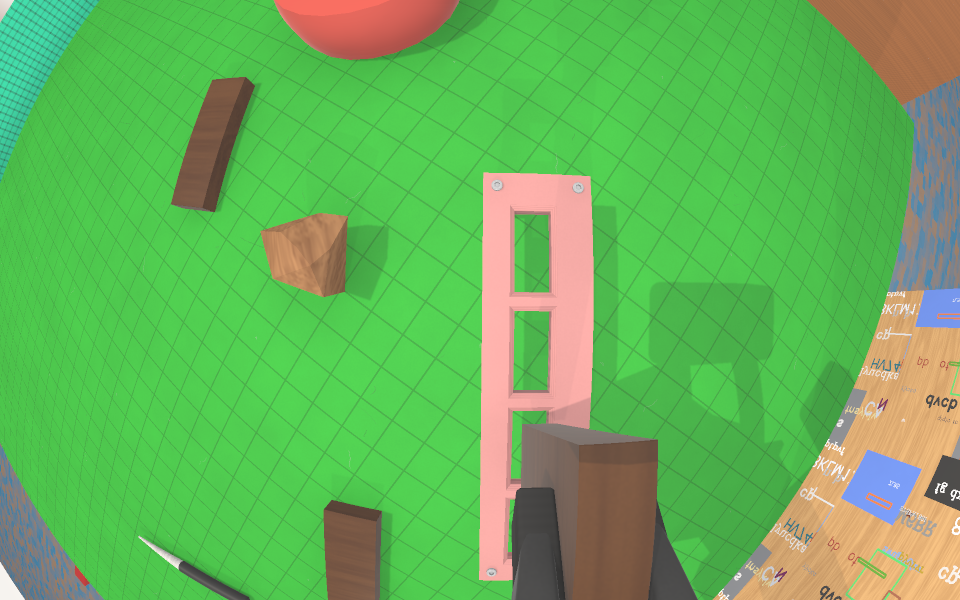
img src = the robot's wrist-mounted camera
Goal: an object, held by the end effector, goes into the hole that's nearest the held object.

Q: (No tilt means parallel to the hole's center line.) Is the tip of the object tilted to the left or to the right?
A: The tip is tilted to the left.
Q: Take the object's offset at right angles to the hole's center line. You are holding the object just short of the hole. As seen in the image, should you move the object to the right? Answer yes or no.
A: No
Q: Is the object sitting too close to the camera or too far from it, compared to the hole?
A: Too far
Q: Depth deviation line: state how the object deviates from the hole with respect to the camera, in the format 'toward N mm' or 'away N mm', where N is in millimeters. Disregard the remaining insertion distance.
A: away 0.9 mm
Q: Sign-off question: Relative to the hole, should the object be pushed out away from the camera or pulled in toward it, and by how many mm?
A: In toward the camera, 0.9 mm
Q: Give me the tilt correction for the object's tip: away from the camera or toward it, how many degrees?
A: Toward the camera, 14°
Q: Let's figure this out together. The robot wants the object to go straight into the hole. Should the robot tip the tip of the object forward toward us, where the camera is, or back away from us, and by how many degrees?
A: Forward toward us, 14 degrees.
